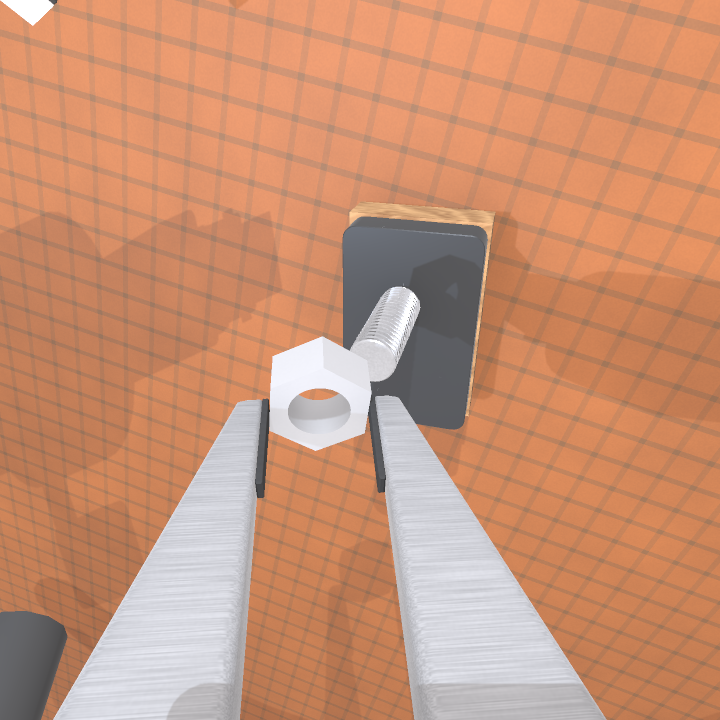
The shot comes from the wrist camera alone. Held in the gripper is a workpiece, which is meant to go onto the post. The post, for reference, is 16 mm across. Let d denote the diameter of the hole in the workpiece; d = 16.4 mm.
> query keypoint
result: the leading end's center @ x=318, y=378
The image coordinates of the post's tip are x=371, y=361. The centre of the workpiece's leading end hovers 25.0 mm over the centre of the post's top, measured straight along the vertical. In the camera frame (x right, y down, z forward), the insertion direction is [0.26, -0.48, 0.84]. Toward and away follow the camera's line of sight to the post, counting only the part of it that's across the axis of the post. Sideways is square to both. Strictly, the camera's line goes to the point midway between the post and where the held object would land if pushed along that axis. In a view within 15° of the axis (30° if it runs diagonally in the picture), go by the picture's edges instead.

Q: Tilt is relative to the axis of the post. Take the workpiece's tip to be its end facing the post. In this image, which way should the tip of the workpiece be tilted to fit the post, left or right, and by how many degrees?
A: Right, 21.1 degrees
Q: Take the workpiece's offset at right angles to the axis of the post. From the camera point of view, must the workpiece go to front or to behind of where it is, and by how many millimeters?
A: To behind, 2.4 mm
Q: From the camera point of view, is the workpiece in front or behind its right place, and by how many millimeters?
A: In front, 2.4 mm
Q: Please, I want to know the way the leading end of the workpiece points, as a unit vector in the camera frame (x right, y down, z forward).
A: [-0.07, -0.62, 0.78]
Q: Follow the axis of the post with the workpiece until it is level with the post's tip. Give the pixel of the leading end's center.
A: x=343, y=338
